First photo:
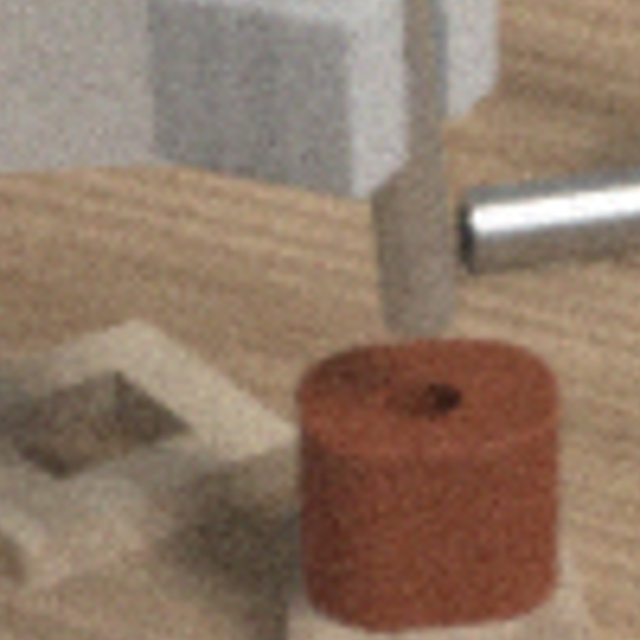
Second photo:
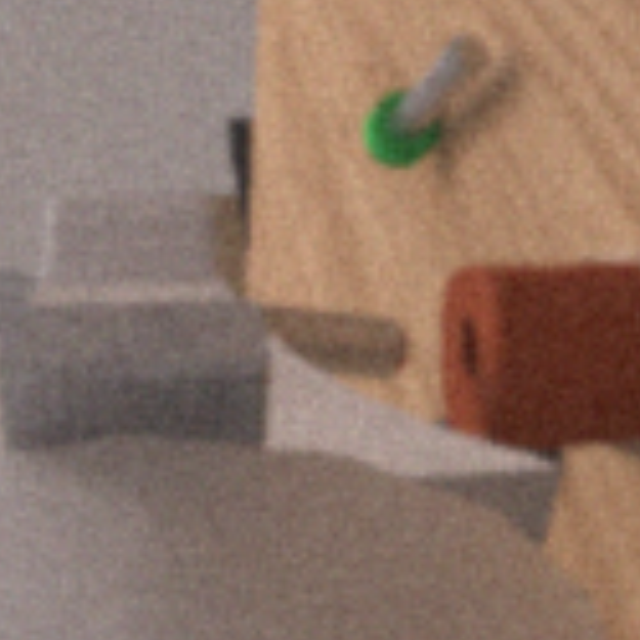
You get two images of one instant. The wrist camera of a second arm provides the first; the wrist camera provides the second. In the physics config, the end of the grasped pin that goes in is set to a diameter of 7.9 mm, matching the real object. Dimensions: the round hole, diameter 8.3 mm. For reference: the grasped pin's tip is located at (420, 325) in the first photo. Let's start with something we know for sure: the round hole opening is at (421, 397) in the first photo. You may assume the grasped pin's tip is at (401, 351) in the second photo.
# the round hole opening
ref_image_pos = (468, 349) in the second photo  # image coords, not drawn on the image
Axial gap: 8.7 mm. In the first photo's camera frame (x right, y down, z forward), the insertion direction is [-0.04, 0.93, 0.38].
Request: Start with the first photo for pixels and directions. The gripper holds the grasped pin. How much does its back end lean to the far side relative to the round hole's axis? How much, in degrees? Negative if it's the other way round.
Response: -9
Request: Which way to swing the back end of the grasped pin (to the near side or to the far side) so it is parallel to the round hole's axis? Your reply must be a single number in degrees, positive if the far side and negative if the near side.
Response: +9
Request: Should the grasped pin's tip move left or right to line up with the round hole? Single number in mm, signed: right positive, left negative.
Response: 0.0
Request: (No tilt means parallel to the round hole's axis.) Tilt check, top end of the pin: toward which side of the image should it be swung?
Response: Right
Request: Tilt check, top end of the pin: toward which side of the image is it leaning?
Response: Left
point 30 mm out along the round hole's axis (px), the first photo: (418, 141)
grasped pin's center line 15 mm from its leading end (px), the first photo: (409, 208)
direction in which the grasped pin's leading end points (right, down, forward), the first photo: [0.01, 0.86, 0.52]
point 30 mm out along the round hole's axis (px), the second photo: (234, 356)
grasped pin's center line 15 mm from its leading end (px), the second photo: (286, 338)
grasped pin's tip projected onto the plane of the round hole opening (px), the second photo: (468, 348)
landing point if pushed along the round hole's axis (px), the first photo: (421, 397)
